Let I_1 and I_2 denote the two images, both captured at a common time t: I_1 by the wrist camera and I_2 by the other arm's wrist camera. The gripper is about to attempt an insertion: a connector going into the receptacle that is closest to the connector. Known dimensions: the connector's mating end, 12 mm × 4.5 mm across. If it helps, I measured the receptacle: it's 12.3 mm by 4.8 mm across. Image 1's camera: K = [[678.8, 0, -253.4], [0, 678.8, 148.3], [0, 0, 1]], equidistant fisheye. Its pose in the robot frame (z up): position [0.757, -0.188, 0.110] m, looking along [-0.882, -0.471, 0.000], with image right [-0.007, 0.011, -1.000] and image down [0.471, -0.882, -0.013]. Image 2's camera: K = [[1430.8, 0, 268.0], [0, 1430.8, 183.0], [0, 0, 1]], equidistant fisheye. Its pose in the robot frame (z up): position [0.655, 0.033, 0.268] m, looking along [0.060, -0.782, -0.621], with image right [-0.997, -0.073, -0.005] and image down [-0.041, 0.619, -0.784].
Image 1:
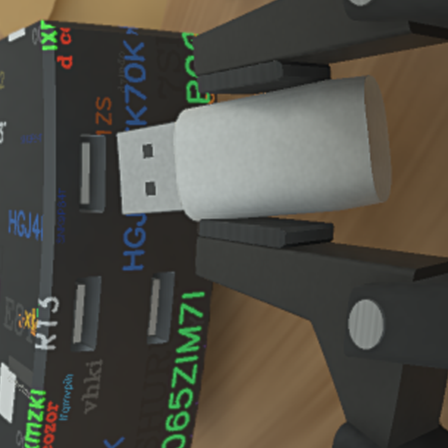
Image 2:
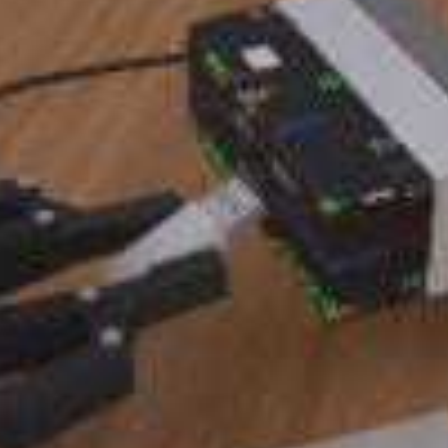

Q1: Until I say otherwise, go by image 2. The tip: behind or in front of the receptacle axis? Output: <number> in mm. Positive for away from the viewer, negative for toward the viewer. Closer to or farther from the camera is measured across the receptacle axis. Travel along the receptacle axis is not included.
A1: 1
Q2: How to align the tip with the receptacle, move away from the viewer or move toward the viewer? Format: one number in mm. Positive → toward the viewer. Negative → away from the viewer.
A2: 1
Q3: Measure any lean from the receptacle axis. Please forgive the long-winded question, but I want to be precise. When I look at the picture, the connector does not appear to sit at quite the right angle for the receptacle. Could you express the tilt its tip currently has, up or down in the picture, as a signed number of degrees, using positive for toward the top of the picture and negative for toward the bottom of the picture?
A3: +20°
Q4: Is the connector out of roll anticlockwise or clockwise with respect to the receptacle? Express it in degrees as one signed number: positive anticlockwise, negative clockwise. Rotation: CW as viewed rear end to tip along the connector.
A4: 1
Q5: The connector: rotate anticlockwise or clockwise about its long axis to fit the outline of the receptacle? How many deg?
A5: Clockwise, 1°
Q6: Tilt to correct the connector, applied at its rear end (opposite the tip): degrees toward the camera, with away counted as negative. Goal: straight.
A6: 9°
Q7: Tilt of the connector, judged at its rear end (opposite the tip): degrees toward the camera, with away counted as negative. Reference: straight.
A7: -9°
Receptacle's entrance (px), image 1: [92, 173]
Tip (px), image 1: [127, 173]
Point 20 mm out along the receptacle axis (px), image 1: [161, 175]
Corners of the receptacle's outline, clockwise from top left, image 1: [80, 134], [105, 135], [104, 212], [79, 212]
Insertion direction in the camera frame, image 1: [0.00, 0.02, 1.00]
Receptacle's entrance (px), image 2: [284, 179]
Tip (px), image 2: [252, 194]
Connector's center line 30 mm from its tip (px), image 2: [150, 268]
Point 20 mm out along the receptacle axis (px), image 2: [208, 202]
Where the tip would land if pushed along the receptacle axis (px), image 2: [285, 184]
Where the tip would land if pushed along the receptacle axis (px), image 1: [100, 172]
